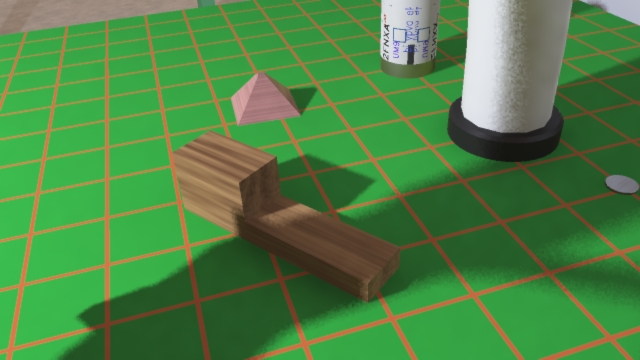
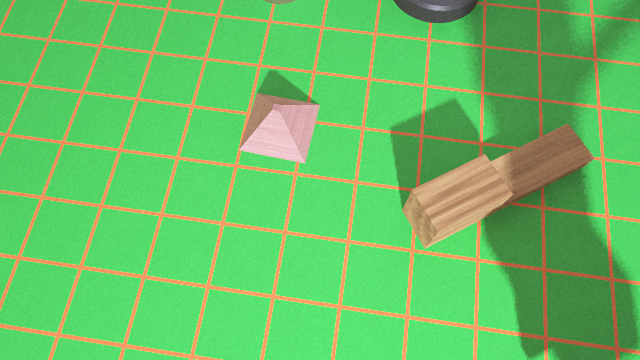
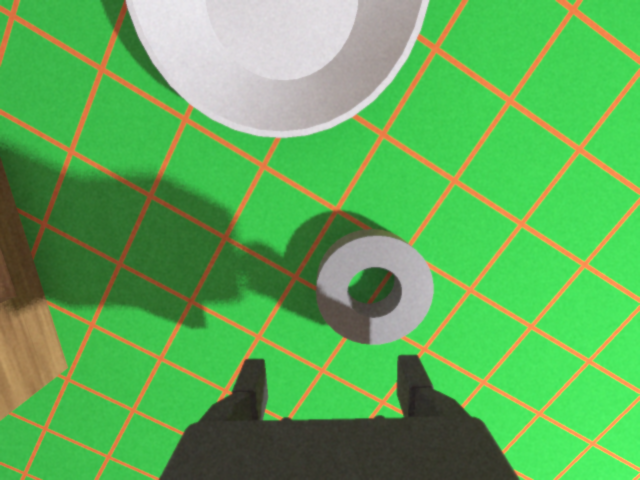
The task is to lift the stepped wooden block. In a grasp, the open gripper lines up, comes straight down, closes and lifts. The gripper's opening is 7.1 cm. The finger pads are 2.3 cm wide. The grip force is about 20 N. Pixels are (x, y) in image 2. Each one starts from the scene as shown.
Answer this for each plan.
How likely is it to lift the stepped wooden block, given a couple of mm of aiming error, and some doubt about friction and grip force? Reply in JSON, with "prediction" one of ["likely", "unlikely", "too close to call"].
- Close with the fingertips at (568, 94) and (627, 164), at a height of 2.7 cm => {"prediction": "unlikely"}
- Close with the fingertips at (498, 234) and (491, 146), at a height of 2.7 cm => {"prediction": "too close to call"}
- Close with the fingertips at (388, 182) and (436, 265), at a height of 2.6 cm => {"prediction": "likely"}
